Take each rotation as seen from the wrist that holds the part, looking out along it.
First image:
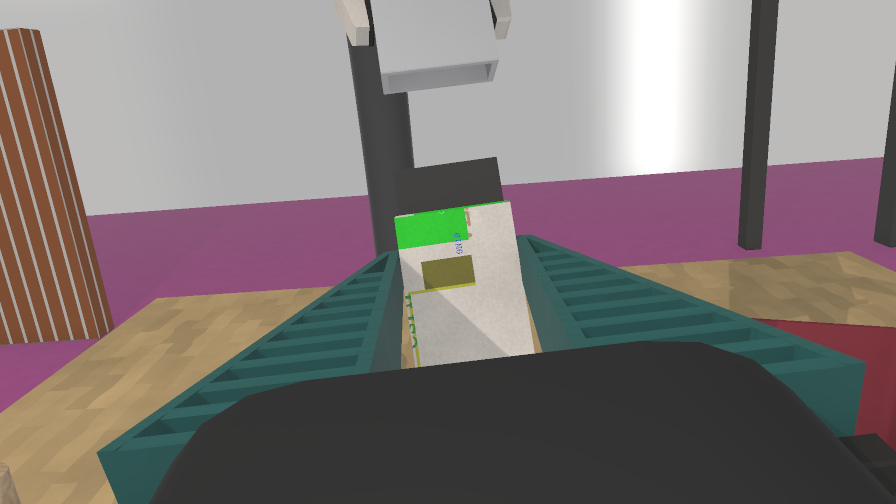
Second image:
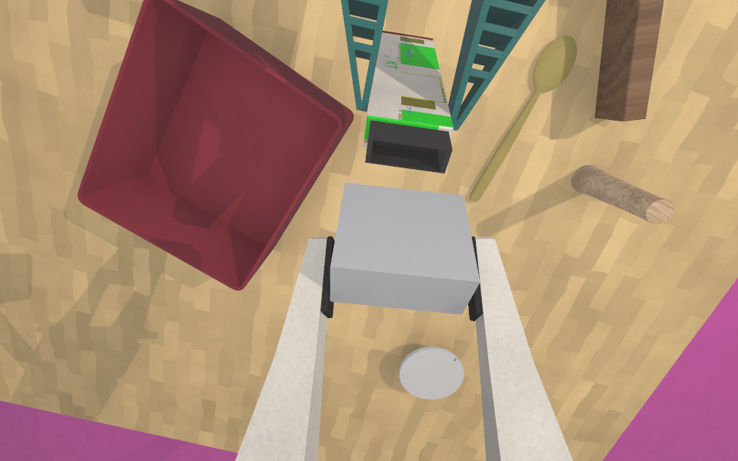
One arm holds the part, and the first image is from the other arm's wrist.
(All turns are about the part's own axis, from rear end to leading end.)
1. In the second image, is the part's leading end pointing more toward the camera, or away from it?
Away
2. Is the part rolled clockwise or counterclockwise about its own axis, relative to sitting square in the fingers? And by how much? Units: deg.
9 deg clockwise
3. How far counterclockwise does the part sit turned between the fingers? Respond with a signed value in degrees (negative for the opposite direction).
-9
